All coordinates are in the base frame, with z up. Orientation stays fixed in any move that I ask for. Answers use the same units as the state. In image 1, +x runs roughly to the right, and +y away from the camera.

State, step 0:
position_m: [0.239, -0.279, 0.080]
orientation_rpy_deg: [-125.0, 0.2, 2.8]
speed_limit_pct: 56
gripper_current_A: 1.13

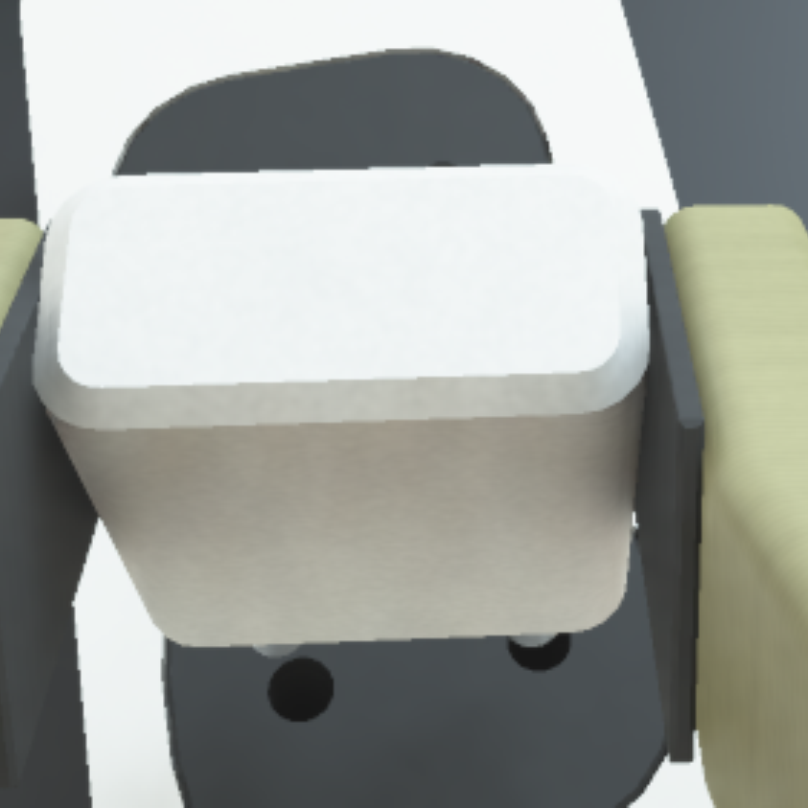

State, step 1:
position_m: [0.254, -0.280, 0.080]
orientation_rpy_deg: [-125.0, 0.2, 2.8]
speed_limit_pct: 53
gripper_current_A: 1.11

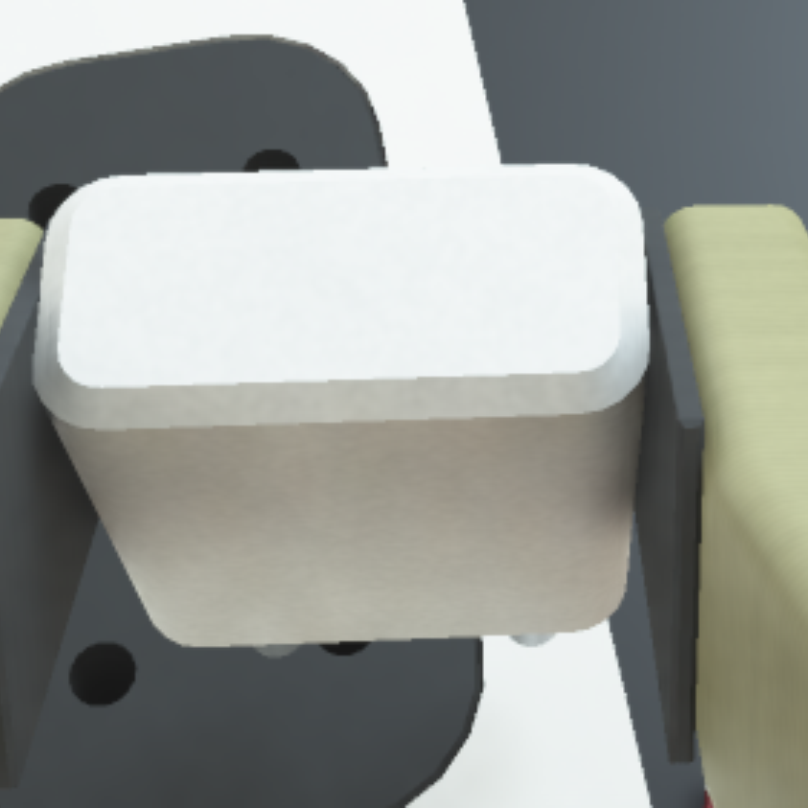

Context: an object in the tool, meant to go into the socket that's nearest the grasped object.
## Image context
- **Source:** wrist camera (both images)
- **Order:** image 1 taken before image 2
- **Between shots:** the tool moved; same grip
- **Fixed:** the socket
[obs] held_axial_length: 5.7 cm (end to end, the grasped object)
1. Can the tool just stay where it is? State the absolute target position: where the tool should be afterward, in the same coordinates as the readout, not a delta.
[0.254, -0.280, 0.080]
